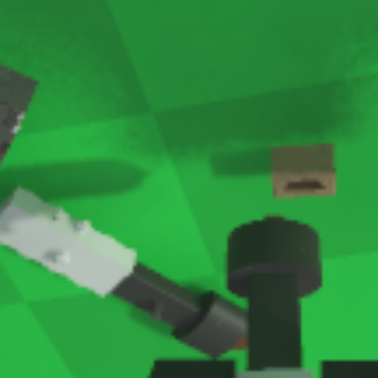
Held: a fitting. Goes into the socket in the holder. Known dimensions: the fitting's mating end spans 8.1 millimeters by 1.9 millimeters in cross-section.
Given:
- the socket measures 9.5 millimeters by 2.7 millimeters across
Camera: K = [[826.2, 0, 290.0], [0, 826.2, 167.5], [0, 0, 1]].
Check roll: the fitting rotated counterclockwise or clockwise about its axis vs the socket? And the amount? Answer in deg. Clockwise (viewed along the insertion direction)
Can't tell exactly from this view: probably between 15.0° clockwise and 14.0° counterclockwise. A closer look or another angle would help.

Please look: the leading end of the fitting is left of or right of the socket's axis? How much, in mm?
left, 6.4 mm

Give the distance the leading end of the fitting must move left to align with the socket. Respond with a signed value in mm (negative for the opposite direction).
-6.4

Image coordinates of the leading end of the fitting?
(273, 217)

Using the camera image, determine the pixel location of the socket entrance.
(303, 185)

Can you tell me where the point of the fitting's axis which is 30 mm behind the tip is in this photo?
(274, 330)

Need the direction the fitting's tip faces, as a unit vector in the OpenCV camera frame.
[-0.02, -0.62, 0.78]

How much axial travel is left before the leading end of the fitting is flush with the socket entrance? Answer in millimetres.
10.1 mm

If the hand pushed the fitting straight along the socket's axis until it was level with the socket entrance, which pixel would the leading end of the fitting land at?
(274, 185)

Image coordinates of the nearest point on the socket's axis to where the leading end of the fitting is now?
(304, 217)

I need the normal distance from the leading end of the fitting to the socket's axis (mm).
6.4 mm

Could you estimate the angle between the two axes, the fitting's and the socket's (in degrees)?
2.2°
